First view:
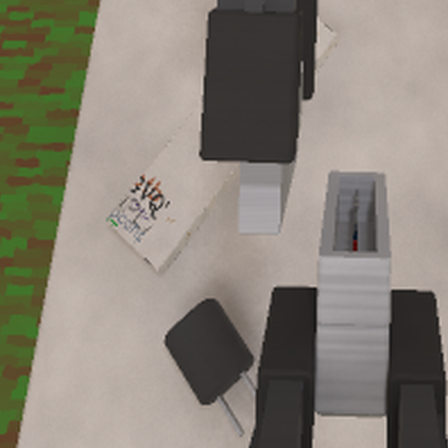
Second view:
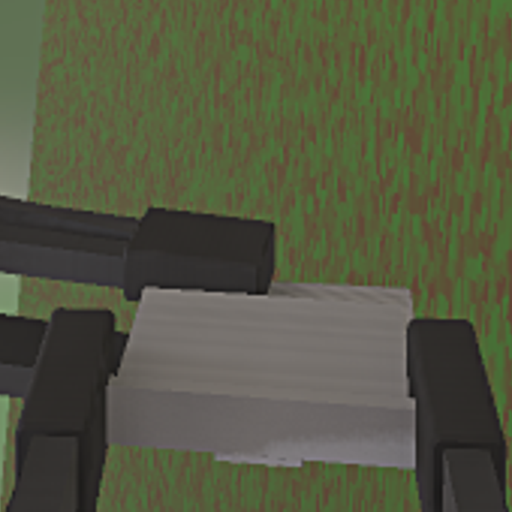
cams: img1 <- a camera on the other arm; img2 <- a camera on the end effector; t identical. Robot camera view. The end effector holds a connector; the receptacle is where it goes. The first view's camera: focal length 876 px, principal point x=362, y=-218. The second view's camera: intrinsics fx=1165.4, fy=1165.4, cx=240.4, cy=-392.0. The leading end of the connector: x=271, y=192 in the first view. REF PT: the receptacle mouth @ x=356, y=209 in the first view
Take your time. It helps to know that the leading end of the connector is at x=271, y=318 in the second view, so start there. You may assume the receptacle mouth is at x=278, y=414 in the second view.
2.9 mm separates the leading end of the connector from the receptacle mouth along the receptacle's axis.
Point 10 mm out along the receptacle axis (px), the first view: x=357, y=152
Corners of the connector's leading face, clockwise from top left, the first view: x=264, y=157, x=297, y=158, x=279, y=235, x=238, y=234
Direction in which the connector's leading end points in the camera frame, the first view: [-0.02, 1.00, -0.09]
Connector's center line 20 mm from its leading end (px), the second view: x=260, y=414
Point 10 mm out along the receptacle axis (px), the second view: x=276, y=464
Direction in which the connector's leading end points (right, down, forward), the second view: [0.09, 0.01, 1.00]
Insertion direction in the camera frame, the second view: [0.07, 0.00, 1.00]
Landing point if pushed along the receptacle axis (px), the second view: x=272, y=306
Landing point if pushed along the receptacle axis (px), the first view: x=270, y=208

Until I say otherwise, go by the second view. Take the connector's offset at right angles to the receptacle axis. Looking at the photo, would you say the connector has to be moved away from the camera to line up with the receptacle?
Yes

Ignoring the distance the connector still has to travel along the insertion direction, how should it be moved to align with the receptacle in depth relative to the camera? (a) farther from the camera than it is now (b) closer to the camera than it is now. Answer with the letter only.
a

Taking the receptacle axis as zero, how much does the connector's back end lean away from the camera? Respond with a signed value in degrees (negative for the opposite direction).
-0.3
